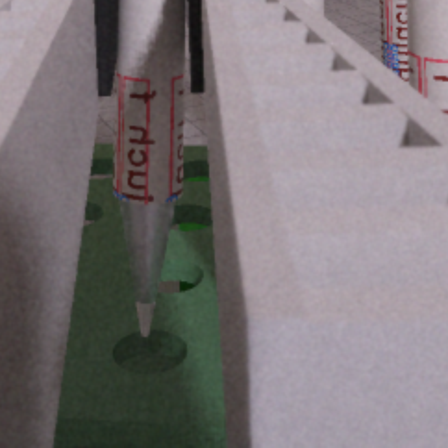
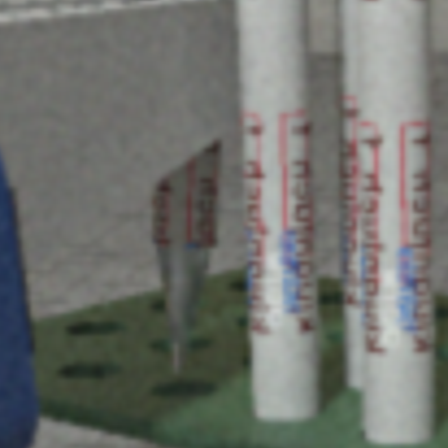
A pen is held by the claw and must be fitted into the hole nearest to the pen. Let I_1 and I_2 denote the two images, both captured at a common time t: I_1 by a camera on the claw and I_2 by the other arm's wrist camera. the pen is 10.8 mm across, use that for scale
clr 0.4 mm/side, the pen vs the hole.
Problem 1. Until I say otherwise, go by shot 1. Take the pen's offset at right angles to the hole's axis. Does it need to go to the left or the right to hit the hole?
right

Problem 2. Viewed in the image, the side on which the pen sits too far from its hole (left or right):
Left

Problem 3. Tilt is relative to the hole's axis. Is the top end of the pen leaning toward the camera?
No

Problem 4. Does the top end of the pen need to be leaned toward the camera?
Yes

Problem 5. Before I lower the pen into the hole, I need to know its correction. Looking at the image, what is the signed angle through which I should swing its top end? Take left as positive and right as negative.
3°

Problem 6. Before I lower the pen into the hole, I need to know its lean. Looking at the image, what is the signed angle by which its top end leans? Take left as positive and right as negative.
-3°
